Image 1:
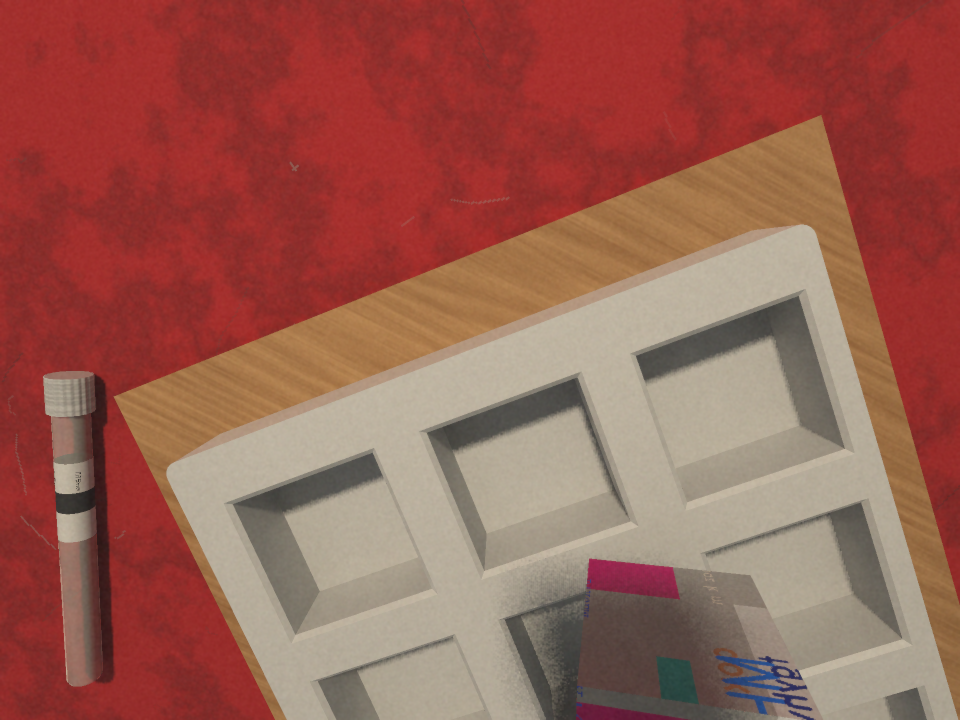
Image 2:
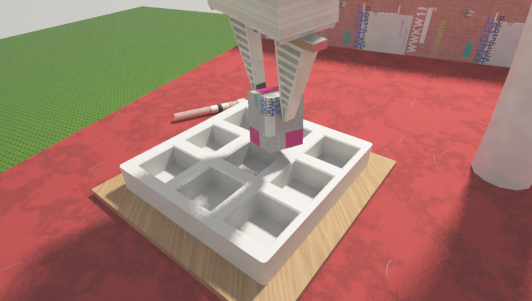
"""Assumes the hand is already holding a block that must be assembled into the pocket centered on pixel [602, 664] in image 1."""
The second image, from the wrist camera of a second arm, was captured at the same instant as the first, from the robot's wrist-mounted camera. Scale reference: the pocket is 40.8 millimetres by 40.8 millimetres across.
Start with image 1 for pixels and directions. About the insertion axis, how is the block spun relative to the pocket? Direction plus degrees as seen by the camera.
CW 21°
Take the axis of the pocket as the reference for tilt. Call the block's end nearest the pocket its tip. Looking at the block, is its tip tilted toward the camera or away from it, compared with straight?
away
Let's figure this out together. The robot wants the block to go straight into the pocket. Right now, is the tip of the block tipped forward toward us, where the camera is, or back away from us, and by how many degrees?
Back away from us, 7 degrees.
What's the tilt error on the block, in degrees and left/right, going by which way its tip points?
9° right
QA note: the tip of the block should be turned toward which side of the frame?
Left
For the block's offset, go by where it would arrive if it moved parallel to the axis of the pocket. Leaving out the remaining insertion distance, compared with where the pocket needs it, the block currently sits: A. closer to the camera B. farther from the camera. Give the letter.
A
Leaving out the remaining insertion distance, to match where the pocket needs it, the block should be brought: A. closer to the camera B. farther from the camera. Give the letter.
B
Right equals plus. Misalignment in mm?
16.6 mm
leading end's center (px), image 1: (664, 639)
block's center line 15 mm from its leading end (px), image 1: (670, 679)
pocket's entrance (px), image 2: (252, 156)
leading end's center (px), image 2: (275, 142)
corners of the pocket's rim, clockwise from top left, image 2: (222, 158), (250, 140), (282, 153), (255, 174)
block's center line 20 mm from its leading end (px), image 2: (275, 122)
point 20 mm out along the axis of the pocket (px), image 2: (252, 138)
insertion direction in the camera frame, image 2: [0.00, 0.83, 0.56]
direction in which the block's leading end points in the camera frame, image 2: [0.03, 0.92, 0.39]
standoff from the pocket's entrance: 15.6 mm
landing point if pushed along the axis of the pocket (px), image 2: (275, 156)
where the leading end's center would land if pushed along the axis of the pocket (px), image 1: (648, 601)
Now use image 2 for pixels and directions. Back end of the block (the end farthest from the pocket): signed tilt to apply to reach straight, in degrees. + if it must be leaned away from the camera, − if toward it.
-11°
